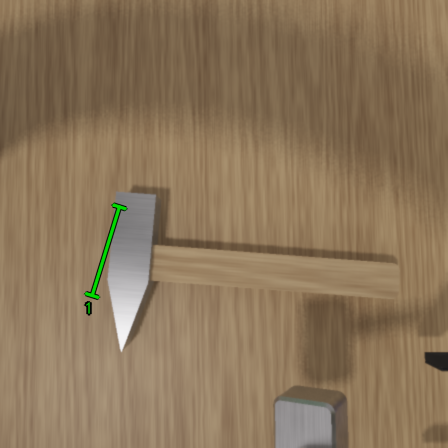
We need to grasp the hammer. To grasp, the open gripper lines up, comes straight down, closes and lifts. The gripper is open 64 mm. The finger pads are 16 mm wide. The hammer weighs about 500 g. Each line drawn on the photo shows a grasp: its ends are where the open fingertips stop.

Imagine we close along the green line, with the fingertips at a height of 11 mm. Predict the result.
A finger hits the hammer on the way in.

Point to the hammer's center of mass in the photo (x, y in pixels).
(147, 257)
